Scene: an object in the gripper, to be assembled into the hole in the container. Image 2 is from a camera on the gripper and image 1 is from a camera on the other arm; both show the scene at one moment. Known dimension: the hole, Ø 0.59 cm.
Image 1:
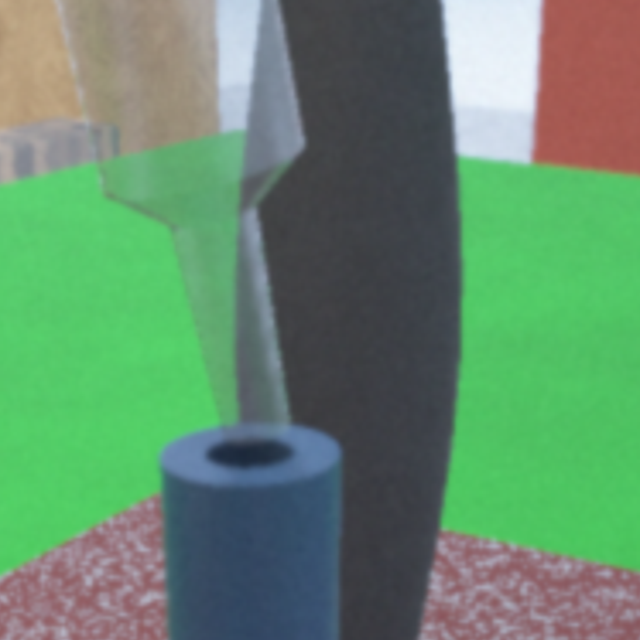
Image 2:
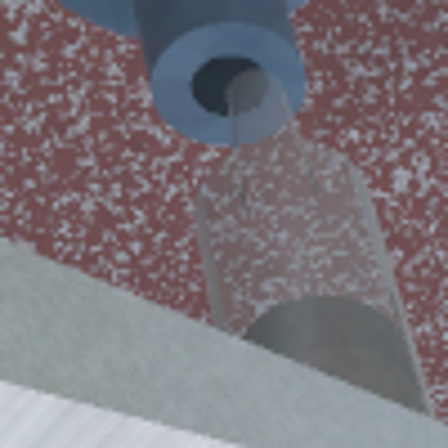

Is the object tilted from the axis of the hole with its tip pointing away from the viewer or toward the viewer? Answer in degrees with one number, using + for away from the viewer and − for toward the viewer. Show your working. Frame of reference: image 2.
Tip at (255, 95)
30 mm back along its center line: (306, 305)
If it were straight, that would be at (323, 362)
The difference has a component of 54.7 px toward the viewer
At about 10.22 px/mm, that's 54.7 / 10.22 = 5.4 mm
Its tail end leans asin(5.4 / 30) = 10° that way, so its tip points away from the viewer
So: 10
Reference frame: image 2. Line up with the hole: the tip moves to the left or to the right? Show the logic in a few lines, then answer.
Tip at (255, 95), hole at (229, 85)
Gap along the axis ≈ 0.9 mm
Pushed straight in, it lands at (253, 87)
Its miss has a component of 22.7 px to the right
Scale that way ≈ 12.97 px/mm
Offset = 22.7 / 12.97 = 1.8 mm
So: left
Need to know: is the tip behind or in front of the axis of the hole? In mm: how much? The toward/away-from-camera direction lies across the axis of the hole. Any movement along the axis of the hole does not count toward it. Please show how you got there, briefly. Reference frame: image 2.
Image 2: tip at (255, 95), hole at (229, 85)
Image 1: tip at (257, 430), hole at (249, 453)
Let g be the gap along the axis, d the offset away from image 2's camera, and s the offset to the right in image 2
s ≈ 1.8 mm
In image 2 it looks 1.0 mm out along the axis: 0.62 g + 0.78 d - 0.01 s = 1.0
In image 1 it looks 1.5 mm out along the axis: 0.94 g + 0.01 d + 0.35 s = 1.5
Solving: g = 0.9 mm, d = 0.6 mm
So: behind, 0.6 mm
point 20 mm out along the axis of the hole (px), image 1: (244, 145)
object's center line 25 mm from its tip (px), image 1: (177, 51)
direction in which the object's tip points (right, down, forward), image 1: [0.25, 0.86, 0.44]
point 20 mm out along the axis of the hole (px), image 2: (271, 257)
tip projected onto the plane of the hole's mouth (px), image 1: (257, 443)
